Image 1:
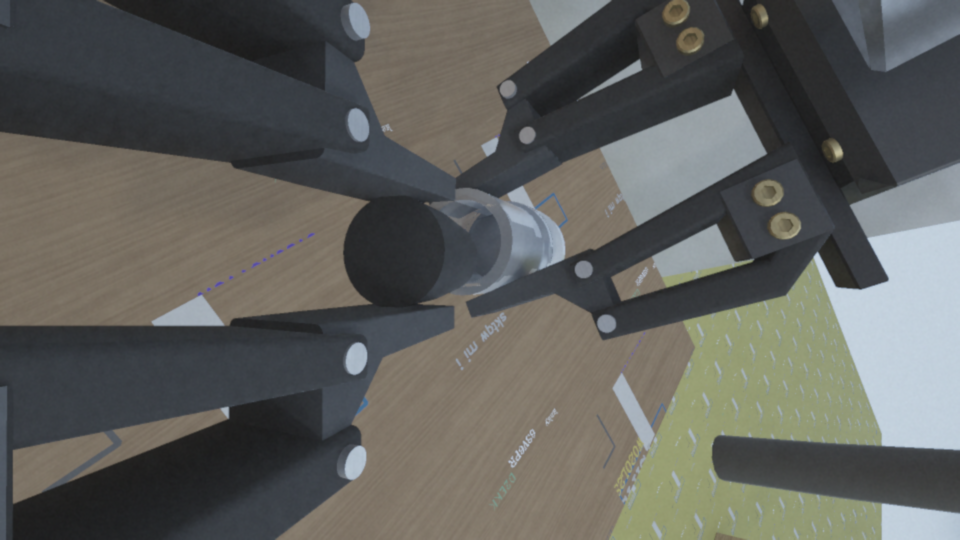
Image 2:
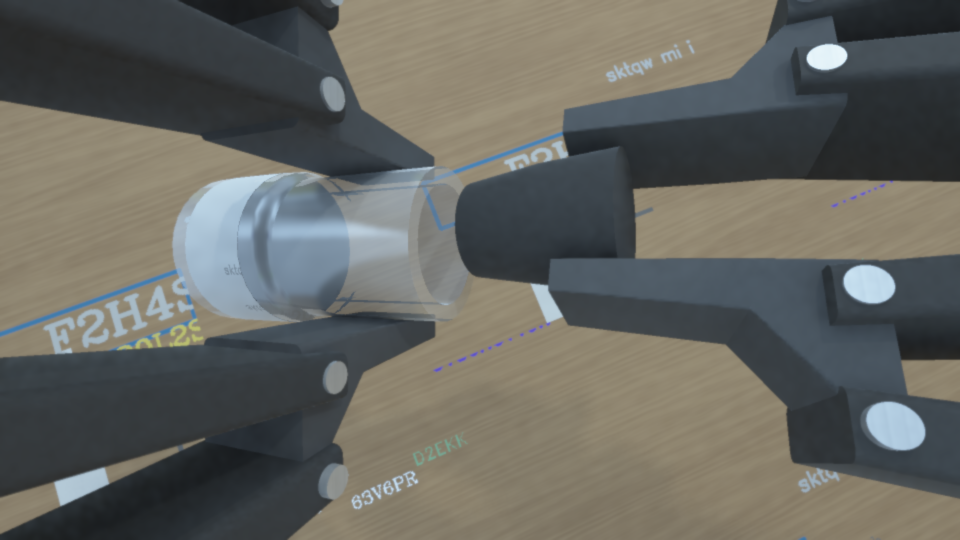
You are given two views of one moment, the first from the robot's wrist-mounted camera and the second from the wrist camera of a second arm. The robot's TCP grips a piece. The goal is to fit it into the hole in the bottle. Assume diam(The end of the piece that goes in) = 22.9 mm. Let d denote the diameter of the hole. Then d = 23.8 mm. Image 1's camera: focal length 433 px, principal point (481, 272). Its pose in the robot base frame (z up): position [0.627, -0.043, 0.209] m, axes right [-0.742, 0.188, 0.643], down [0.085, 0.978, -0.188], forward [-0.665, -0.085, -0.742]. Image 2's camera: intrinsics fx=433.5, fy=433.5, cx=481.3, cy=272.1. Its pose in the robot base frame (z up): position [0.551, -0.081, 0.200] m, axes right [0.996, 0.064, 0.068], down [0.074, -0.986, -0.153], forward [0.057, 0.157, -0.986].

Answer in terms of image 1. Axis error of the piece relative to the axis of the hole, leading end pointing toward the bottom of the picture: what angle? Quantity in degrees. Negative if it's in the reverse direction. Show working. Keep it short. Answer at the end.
Leading end at (444, 257)
20 mm back along its center line: (410, 253)
If it were straight, that would be at (403, 254)
The difference has a component of 1.6 px toward the top of the picture
At about 4.31 px/mm, that's 1.6 / 4.31 = 0.4 mm
Its rear end leans asin(0.4 / 20) = 1° that way, so its leading end points toward the bottom of the picture
Answer: 1

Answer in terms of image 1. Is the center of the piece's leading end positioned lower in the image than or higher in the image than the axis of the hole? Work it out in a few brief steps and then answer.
Leading end at (444, 257), hole at (461, 241)
Gap along the axis ≈ 4.8 mm
Pushed straight in, it lands at (452, 257)
Its miss has a component of 16.9 px toward the bottom of the picture
Scale that way ≈ 3.52 px/mm
Offset = 16.9 / 3.52 = 4.8 mm
Answer: Lower

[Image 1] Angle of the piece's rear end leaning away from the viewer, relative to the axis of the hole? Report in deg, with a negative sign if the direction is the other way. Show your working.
Leading end at (444, 257)
20 mm back along its center line: (410, 253)
If it were straight, that would be at (403, 254)
The difference has a component of 7.5 px toward the viewer
At about 3.64 px/mm, that's 7.5 / 3.64 = 2.1 mm
Its rear end leans asin(2.1 / 20) = 6° that way, so its leading end points away from the viewer
Answer: -6

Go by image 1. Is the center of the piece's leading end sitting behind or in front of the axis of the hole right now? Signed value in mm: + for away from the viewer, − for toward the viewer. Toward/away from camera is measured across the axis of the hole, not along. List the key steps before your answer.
Image 1: leading end at (444, 257), hole at (461, 241)
Image 2: leading end at (478, 230), hole at (447, 244)
Let g be the gap along the axis, d the offset away from image 1's camera, and s the offset downward in image 1
s ≈ 4.8 mm
In image 1 it looks 4.1 mm out along the axis: 0.45 g + 0.89 d - 0.04 s = 4.1
In image 2 it looks 6.3 mm out along the axis: 0.9 g + 0.37 d + 0.23 s = 6.3
Solving: g = 4.8 mm, d = 2.4 mm
Answer: 2.4
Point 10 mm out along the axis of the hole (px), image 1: (444, 239)
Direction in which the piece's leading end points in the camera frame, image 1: [0.31, 0.01, 0.95]
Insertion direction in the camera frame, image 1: [0.40, 0.00, 0.92]
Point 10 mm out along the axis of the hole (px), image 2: (495, 243)
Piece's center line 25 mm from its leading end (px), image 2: (604, 220)
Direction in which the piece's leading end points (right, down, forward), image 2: [-0.89, 0.03, 0.45]
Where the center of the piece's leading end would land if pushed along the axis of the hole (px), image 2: (457, 231)
